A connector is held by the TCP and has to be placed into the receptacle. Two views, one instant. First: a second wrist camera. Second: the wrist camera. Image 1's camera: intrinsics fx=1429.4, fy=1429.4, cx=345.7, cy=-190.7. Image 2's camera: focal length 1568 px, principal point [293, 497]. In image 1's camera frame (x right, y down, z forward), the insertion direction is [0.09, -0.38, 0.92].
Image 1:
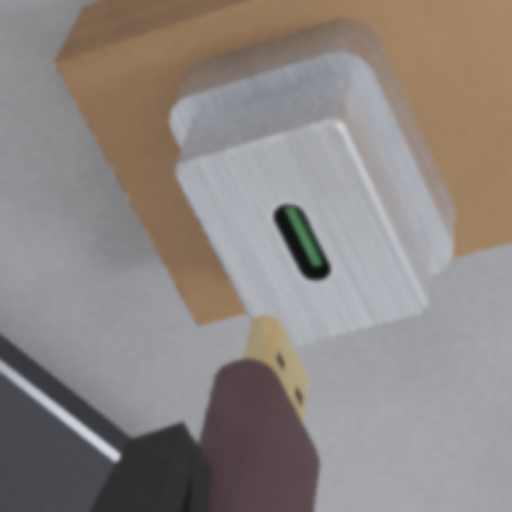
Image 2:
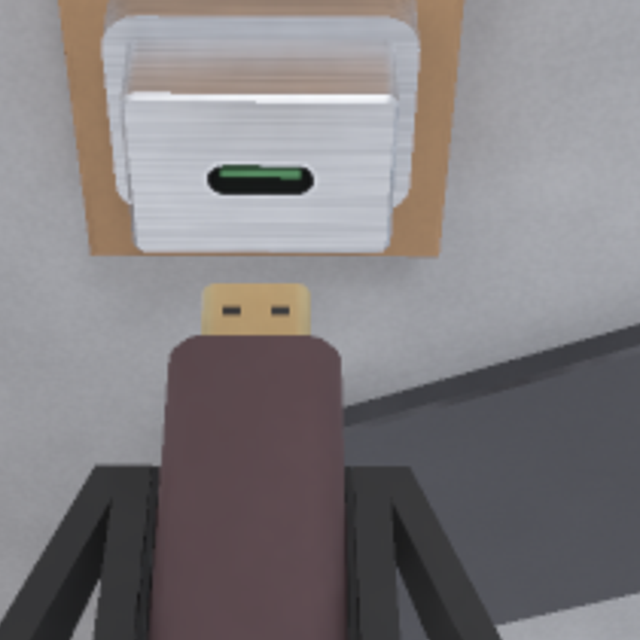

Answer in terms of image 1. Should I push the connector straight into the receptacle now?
Yes. It's lined up and straight, so slide it straight in.
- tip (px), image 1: [281, 351]
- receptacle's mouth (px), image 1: [302, 242]
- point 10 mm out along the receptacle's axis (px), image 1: [287, 321]
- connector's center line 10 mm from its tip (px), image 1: [262, 449]
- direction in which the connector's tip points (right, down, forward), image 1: [0.09, -0.38, 0.92]
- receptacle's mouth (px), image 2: [260, 180]
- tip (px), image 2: [256, 293]
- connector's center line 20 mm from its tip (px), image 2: [251, 492]
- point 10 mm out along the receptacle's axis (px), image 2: [258, 261]
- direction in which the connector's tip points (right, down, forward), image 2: [0.00, -0.77, 0.64]
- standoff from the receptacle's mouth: 14 mm
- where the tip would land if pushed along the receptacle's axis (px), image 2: [259, 180]
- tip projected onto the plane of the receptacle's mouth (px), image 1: [301, 242]
